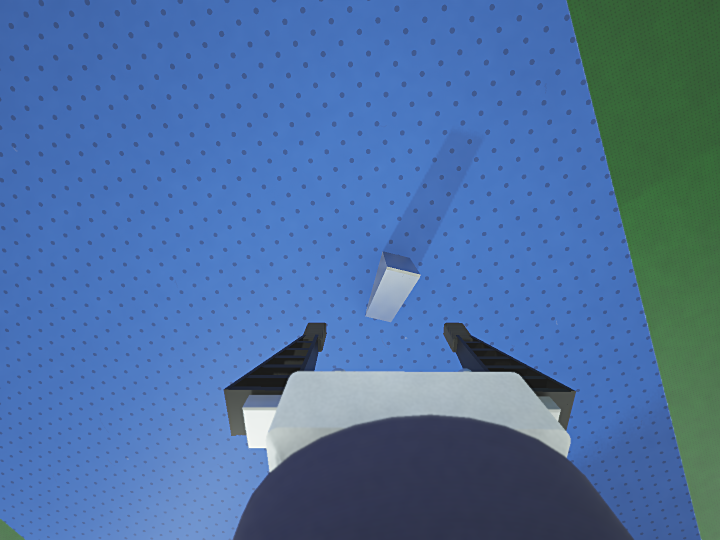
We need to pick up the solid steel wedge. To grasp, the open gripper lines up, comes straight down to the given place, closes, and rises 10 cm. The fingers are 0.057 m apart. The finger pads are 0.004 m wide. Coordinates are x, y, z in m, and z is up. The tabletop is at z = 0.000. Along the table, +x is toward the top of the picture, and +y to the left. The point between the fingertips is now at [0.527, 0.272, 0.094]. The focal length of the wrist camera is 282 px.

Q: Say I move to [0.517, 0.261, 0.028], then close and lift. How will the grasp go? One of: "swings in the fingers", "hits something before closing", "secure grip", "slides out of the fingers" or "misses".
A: slides out of the fingers

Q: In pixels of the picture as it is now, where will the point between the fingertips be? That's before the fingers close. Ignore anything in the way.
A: [393, 297]

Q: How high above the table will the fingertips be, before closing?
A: 0.028 m
